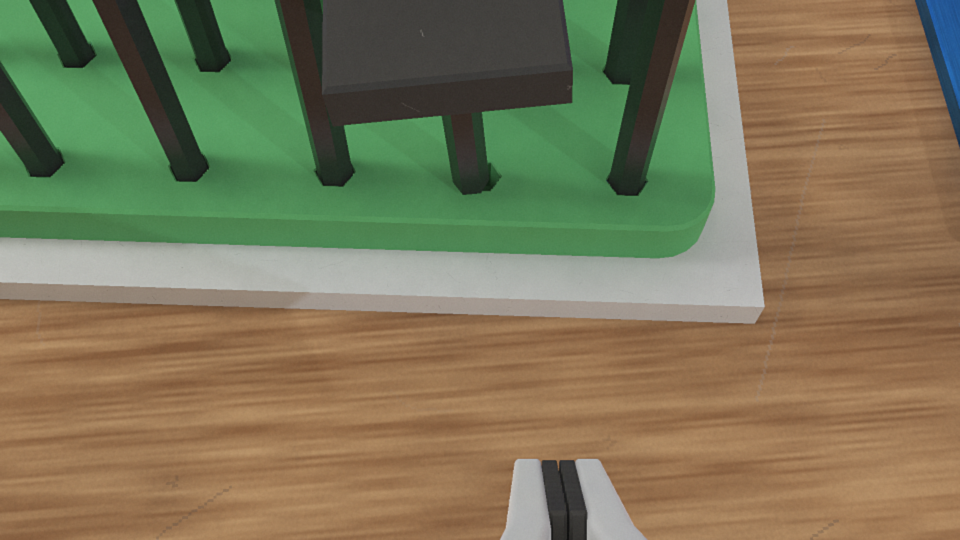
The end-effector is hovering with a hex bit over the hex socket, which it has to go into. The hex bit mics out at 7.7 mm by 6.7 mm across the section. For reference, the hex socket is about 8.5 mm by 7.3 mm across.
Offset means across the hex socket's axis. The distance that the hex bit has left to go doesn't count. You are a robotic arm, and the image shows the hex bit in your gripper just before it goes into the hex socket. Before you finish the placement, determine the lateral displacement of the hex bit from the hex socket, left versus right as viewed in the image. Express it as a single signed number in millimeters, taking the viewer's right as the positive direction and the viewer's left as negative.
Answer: -2.0 mm

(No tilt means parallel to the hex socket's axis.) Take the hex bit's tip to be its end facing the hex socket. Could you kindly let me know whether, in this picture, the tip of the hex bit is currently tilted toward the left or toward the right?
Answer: The tip is tilted toward the right.

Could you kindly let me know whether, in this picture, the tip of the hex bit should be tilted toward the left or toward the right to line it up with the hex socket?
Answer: The tip should be tilted toward the left.

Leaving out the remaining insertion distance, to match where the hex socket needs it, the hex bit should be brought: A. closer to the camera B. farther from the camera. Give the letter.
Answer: B

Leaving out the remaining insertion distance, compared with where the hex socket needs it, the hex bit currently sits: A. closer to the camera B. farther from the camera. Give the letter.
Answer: A

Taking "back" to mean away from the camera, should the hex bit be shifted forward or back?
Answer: back

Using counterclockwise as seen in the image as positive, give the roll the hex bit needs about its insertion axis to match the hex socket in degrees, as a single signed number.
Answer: -6

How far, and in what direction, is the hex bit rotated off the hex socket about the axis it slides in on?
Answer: 6 degrees counterclockwise

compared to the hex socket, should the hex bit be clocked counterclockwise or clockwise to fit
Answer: clockwise
